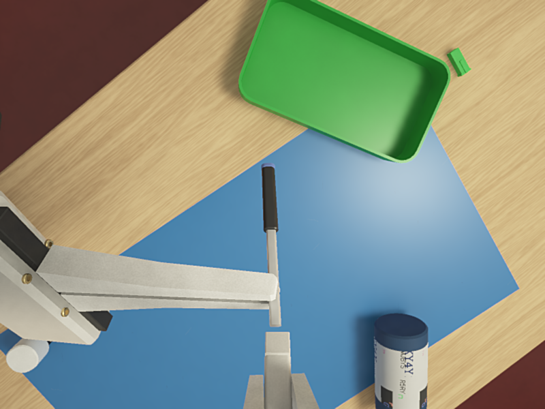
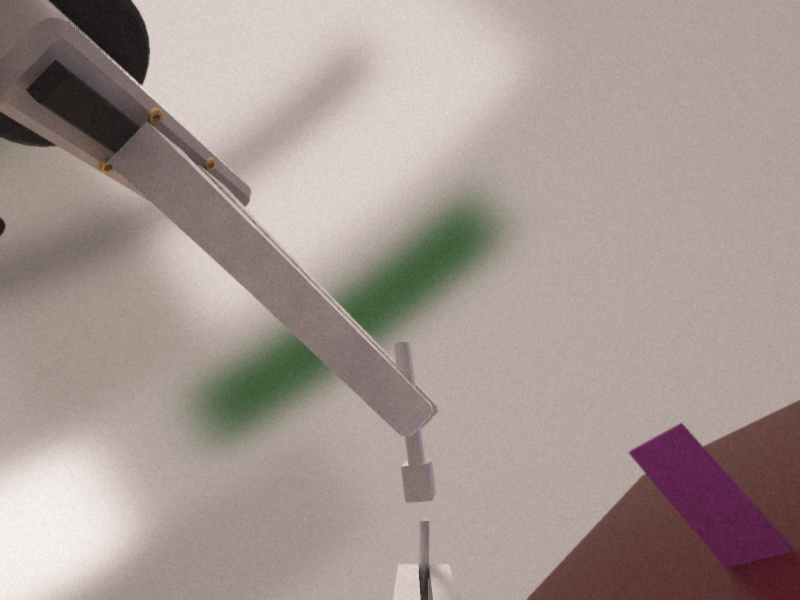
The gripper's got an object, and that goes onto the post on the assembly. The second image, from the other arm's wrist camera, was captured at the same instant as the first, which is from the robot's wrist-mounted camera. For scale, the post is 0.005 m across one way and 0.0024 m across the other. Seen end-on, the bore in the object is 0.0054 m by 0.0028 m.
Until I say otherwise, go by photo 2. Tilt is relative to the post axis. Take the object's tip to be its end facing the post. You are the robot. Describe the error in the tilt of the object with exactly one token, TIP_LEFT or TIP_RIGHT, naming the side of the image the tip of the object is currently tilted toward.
TIP_RIGHT
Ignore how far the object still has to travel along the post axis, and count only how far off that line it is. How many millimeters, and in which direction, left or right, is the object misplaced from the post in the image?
1.1 mm, left
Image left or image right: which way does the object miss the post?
Image left
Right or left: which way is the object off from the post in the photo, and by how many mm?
Left, 1.1 mm
